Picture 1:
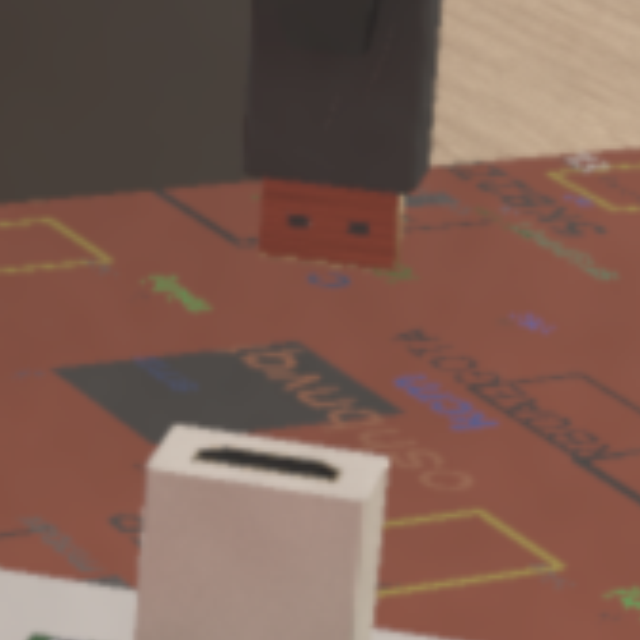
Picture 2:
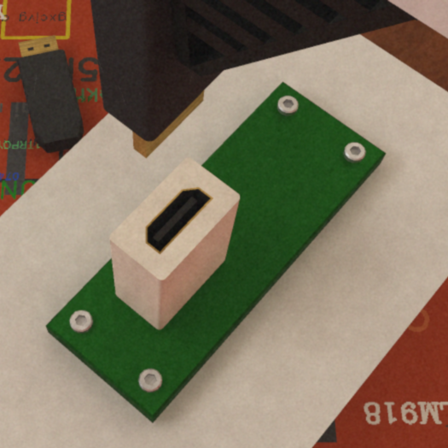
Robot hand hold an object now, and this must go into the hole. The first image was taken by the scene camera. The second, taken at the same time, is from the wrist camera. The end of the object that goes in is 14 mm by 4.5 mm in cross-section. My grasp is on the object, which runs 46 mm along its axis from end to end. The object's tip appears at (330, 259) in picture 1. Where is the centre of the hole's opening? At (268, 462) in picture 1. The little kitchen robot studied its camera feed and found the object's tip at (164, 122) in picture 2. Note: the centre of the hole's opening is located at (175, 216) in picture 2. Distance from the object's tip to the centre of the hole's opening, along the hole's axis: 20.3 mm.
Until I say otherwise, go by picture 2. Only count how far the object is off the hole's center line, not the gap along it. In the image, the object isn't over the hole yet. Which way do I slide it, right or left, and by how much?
Right, 2.8 mm
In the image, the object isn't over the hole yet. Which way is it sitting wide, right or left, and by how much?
Left, 2.8 mm
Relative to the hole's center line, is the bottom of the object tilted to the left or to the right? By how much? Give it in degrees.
Right, 0.8°
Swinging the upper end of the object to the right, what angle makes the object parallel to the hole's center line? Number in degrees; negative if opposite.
0.8
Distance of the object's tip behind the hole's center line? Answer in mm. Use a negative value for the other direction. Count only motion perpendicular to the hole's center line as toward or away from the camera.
6.4
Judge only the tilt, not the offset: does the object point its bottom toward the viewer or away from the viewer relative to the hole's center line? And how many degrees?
Away, 1.0°
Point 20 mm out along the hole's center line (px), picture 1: (285, 274)
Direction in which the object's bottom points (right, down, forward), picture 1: [-0.07, 0.95, 0.30]
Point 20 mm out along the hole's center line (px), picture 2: (179, 158)
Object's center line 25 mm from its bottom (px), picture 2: (165, 12)
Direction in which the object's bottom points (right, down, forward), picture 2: [0.01, 0.33, 0.94]
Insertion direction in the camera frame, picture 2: [0.00, 0.34, 0.94]
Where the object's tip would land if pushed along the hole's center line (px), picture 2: (162, 185)
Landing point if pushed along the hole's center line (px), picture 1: (313, 447)
